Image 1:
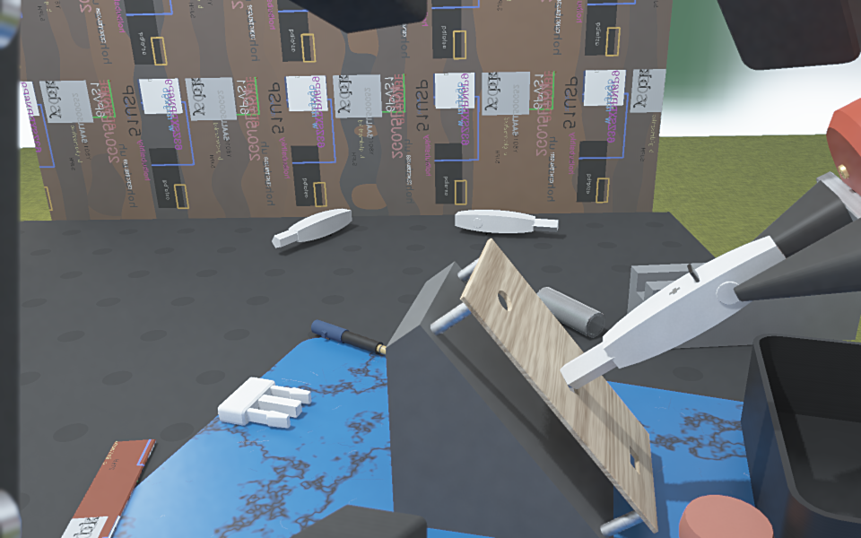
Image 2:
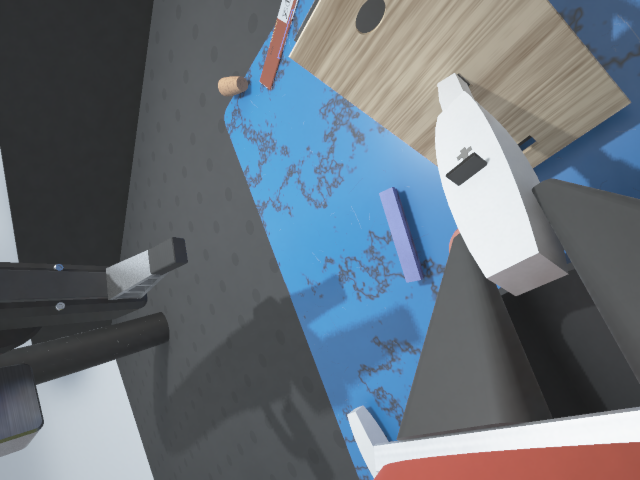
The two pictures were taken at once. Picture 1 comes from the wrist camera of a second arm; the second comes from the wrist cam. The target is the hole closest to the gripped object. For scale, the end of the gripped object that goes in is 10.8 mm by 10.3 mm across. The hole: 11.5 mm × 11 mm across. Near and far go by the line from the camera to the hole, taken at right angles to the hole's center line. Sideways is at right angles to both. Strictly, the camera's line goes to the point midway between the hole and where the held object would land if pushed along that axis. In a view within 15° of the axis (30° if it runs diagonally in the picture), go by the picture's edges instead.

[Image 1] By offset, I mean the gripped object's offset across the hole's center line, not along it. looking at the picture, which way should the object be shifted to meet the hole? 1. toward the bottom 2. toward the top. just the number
1
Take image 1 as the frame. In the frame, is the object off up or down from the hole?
up
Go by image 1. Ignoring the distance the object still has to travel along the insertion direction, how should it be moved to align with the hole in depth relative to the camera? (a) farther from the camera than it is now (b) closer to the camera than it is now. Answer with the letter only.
a
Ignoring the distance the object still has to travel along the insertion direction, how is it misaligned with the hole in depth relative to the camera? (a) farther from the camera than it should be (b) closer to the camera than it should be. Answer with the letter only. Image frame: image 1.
b
